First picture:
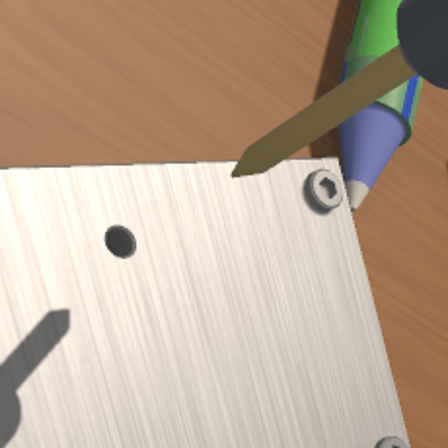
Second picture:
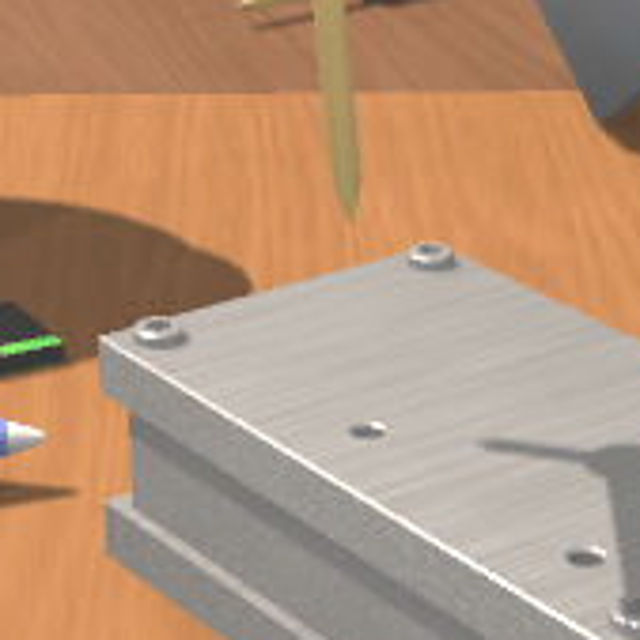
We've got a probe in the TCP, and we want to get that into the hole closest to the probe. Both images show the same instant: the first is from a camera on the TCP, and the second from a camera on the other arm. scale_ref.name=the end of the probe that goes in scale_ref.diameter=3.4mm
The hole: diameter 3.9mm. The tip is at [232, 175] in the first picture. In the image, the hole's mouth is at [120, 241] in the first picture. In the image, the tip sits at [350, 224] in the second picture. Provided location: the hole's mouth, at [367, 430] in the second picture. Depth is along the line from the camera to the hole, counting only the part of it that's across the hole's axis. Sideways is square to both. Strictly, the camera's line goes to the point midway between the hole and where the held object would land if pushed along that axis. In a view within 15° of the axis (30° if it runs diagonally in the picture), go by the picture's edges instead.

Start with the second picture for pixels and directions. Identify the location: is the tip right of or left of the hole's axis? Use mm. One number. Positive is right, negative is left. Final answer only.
-2.1

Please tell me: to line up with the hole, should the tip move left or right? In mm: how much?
right, 2.1 mm

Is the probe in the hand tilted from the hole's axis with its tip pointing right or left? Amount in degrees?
right, 5.6 deg

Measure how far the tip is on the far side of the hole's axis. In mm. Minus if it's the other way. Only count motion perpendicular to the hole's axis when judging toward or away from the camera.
0.4

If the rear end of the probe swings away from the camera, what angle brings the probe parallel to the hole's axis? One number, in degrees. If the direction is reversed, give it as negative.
0.8
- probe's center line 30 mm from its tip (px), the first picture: [396, 66]
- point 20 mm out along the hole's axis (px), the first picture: [199, 201]
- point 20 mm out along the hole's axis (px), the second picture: [369, 272]
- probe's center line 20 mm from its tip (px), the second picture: [333, 55]
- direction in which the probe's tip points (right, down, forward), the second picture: [0.09, 0.90, 0.42]
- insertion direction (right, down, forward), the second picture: [-0.01, 0.91, 0.41]
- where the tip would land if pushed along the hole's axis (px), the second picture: [349, 429]
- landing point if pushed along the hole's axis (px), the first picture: [128, 230]

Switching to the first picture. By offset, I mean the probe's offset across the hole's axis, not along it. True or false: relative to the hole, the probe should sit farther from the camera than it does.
False

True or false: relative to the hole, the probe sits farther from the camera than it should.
True
